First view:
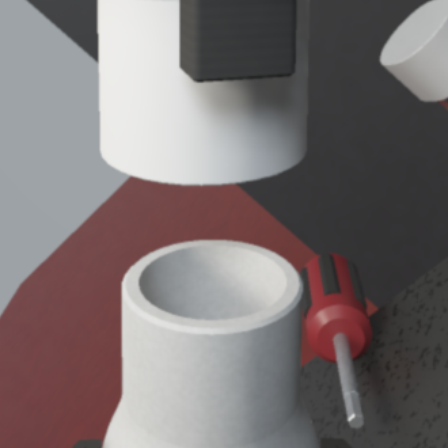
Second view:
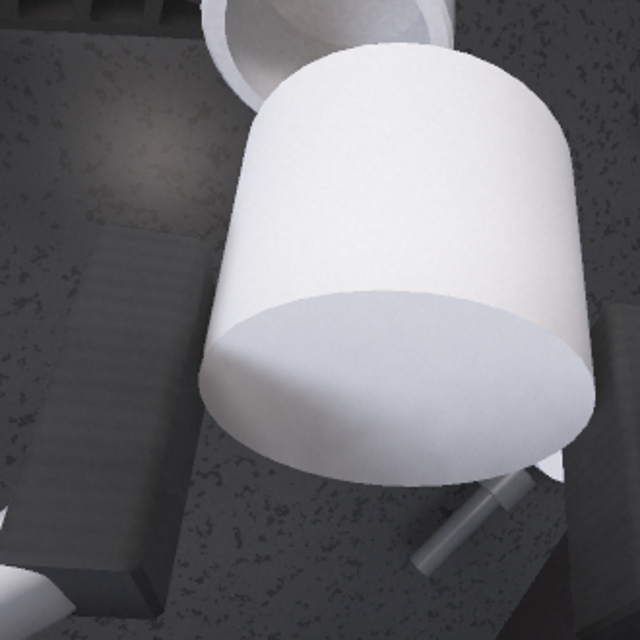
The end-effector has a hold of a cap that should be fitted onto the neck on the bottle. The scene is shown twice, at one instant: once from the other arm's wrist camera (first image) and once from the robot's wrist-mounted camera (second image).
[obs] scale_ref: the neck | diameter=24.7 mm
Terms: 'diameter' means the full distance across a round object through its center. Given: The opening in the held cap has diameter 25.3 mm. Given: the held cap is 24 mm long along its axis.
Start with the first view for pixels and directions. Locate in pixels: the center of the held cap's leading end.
(204, 147)
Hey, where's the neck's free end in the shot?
(212, 279)
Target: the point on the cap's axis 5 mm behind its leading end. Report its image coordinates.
(204, 114)
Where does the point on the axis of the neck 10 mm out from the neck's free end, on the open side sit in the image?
(213, 209)
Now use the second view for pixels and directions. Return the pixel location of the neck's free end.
(330, 49)
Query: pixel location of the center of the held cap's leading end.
(411, 188)
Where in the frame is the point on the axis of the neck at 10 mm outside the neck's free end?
(320, 117)
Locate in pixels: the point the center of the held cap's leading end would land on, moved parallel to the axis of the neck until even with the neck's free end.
(416, 78)
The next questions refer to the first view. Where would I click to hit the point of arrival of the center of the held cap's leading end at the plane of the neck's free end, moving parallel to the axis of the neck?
(203, 248)
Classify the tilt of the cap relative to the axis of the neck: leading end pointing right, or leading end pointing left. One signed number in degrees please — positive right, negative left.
0
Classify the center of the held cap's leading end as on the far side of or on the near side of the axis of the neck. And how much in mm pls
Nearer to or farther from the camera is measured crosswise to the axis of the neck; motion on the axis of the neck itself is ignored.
Far side, 9.0 mm
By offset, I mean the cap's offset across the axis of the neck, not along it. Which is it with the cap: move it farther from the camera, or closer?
Move it closer to the camera, 9.0 mm.
